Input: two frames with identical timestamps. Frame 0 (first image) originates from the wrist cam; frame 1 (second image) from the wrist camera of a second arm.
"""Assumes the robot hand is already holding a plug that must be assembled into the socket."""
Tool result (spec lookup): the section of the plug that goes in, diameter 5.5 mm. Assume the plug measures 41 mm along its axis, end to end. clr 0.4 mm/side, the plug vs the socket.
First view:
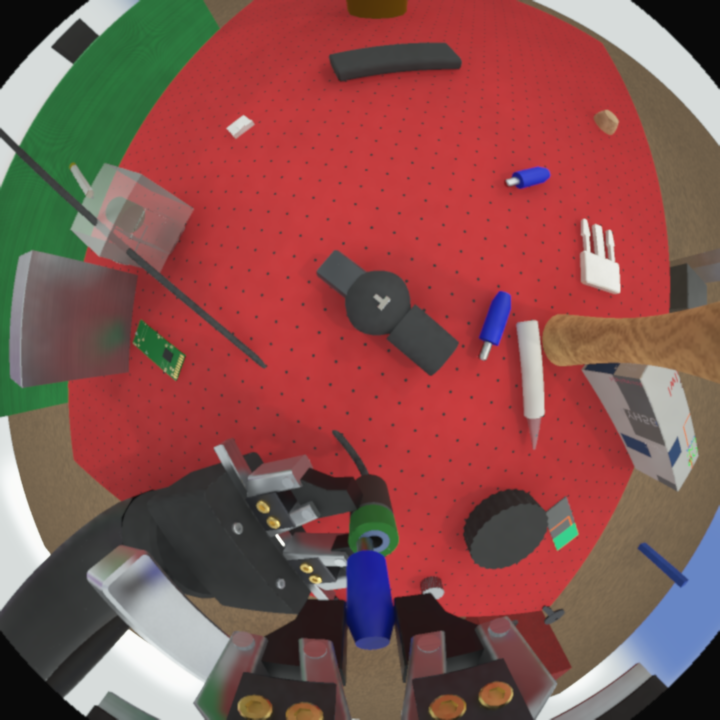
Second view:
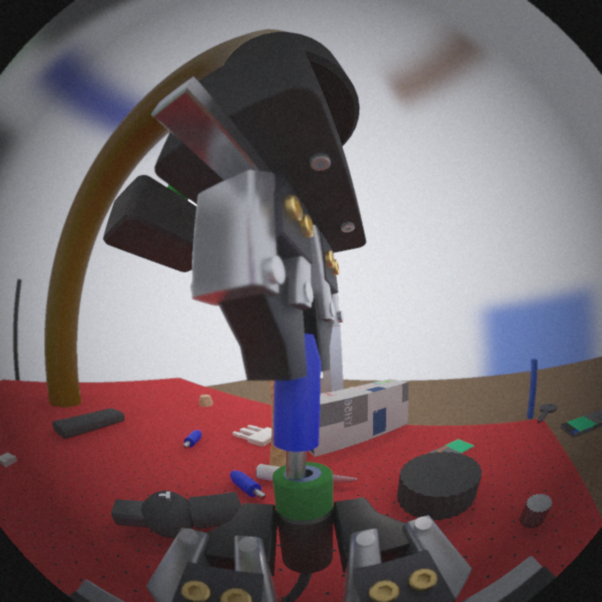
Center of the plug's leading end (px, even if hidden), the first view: (364, 541)
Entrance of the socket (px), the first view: (374, 541)
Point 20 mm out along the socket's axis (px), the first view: (377, 582)
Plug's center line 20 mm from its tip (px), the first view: (367, 584)
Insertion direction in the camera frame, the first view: [-0.01, -0.03, 1.00]
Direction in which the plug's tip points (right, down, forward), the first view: [-0.03, -0.09, 1.00]
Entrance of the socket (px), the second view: (302, 473)
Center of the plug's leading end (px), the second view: (295, 477)
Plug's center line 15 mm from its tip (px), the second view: (296, 429)
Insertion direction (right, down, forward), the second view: [0.05, 0.97, -0.24]
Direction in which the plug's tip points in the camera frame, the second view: [-0.02, 0.97, -0.23]
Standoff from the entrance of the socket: 0 mm
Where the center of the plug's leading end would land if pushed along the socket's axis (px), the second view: (295, 477)
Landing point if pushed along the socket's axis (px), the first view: (364, 540)
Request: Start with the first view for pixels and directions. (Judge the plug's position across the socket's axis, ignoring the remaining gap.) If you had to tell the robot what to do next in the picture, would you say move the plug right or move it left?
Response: I'd say move it right.
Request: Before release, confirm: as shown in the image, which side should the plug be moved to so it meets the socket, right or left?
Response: Right
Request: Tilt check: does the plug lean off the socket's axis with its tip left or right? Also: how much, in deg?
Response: Left, 0.9°
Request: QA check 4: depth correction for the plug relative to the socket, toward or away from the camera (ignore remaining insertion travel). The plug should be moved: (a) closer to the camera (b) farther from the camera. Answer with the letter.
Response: b
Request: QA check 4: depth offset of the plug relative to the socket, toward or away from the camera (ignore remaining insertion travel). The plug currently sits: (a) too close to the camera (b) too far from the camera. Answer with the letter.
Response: a
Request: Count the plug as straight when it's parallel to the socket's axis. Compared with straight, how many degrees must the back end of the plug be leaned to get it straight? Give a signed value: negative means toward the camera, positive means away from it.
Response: -3.6°
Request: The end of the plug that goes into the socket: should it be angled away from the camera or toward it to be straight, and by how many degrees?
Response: Away from the camera, 3.6°
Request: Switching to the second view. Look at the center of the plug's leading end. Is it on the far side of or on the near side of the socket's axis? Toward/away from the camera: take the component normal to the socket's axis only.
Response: Near side
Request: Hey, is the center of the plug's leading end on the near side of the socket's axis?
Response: Yes
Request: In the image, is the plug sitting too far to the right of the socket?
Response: No
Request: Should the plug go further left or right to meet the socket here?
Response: right
